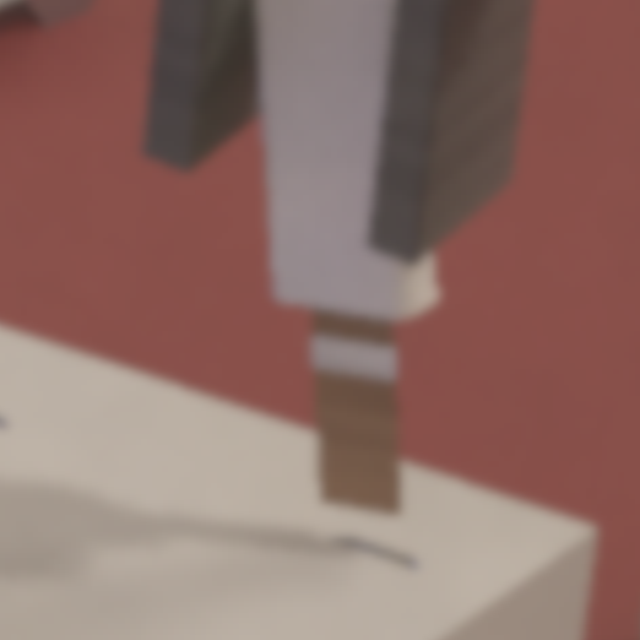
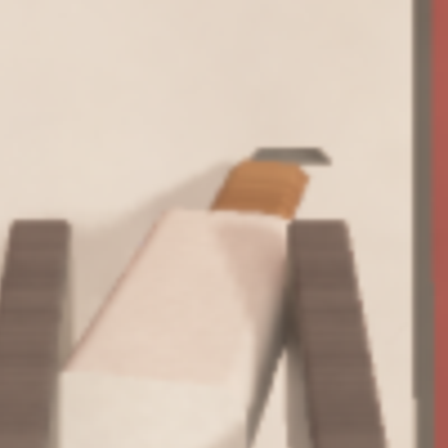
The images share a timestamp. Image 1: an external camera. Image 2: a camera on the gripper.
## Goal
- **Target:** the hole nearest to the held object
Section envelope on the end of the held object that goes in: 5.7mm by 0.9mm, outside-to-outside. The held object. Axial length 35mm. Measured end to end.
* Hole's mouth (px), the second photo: (289, 155)
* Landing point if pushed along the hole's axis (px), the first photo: (359, 544)
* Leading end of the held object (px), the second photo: (270, 167)
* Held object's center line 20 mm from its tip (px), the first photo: (350, 198)
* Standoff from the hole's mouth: 2.5 mm
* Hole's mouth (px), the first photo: (378, 551)
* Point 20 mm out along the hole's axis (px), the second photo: (288, 271)
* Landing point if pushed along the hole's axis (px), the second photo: (270, 155)

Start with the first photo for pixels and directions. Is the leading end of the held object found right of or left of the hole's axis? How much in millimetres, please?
1.2 mm left

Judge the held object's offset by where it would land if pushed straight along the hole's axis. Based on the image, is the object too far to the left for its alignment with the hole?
Yes
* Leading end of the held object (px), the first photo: (364, 507)

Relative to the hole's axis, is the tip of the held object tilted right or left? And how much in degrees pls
9 degrees right

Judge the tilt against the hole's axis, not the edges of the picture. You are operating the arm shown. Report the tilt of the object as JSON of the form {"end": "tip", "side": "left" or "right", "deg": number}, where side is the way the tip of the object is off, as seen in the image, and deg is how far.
{"end": "tip", "side": "right", "deg": 9}
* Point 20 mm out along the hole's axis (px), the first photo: (418, 250)

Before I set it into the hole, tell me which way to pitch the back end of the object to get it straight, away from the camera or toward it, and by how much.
Toward the camera by 2°

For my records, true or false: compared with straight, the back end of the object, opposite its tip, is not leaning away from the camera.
False
